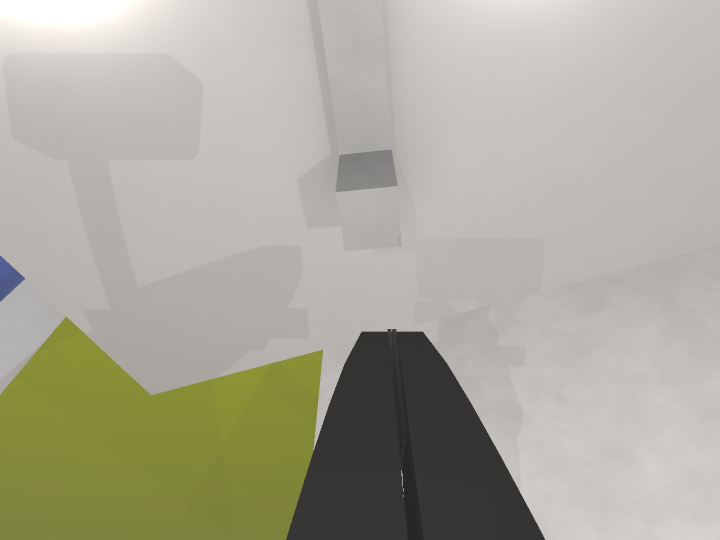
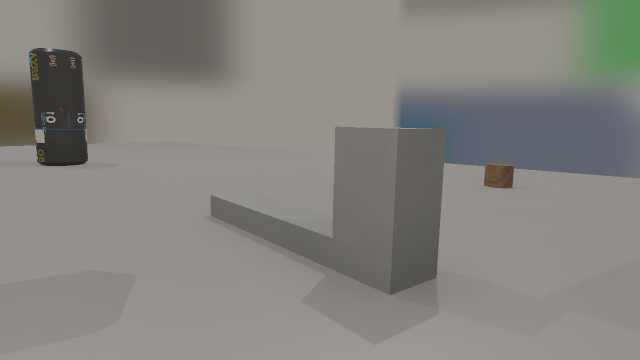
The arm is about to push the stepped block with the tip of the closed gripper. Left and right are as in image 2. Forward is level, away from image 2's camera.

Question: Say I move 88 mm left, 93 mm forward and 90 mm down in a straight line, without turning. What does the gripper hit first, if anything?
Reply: Nothing
